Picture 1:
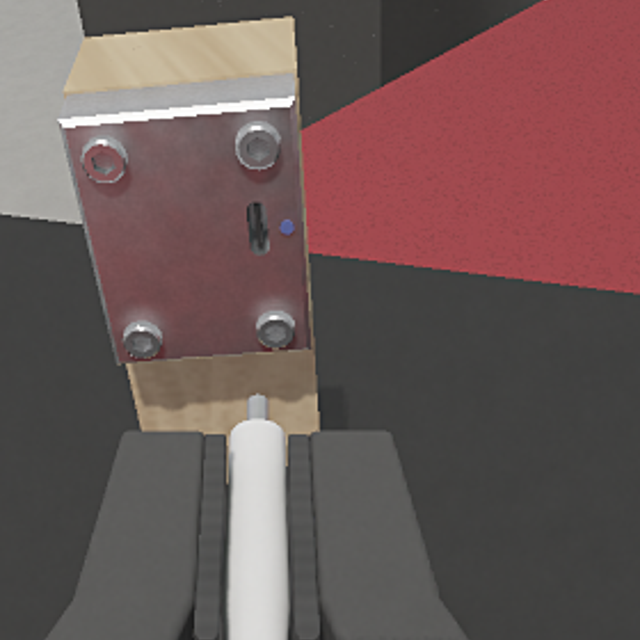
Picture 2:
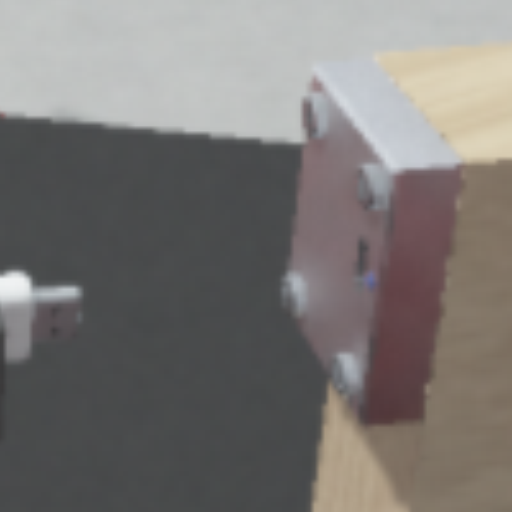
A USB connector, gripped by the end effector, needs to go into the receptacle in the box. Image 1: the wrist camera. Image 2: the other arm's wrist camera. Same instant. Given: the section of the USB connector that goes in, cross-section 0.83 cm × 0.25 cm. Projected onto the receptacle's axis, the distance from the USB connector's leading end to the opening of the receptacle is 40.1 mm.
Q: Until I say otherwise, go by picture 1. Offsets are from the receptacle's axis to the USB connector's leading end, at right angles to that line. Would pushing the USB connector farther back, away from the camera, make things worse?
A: Yes
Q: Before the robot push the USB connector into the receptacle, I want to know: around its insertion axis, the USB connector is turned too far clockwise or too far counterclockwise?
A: Too far clockwise
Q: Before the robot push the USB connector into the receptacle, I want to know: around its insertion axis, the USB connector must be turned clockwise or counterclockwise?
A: Counterclockwise
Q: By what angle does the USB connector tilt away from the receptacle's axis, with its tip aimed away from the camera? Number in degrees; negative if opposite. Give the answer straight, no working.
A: 1
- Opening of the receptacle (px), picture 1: x=258, y=229
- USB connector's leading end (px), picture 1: x=257, y=421
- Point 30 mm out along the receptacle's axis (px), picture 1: x=257, y=348
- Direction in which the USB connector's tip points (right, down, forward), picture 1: [0.01, -0.68, 0.74]
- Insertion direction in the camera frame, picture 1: [0.01, -0.69, 0.73]
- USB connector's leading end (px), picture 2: x=76, y=312
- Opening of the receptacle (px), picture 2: x=360, y=265
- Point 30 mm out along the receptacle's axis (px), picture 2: x=150, y=285
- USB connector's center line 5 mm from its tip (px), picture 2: x=40, y=315
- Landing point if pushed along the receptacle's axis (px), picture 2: x=357, y=284
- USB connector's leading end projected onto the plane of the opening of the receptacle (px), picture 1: x=258, y=249
